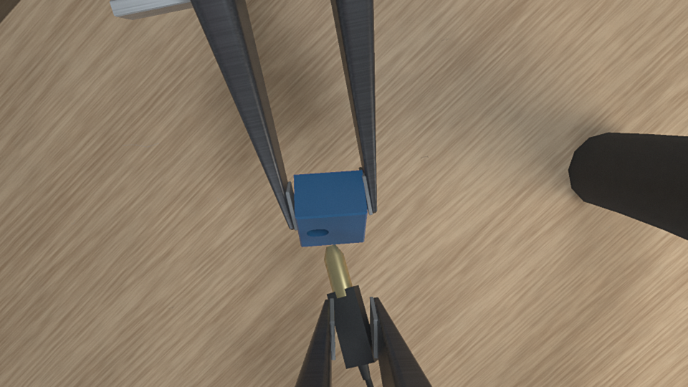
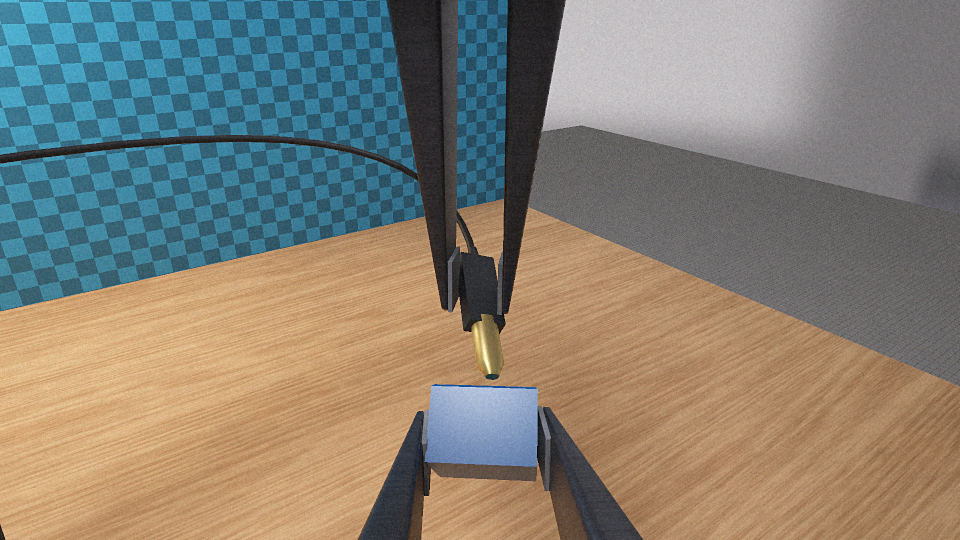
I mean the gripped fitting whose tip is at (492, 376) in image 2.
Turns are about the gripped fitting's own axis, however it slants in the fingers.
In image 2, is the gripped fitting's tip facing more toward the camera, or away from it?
toward
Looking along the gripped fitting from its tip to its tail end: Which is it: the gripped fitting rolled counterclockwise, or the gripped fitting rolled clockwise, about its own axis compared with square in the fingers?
clockwise
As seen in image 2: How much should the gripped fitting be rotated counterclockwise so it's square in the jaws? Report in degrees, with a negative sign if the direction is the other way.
24
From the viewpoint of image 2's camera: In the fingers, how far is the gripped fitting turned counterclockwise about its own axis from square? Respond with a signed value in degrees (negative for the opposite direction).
-24
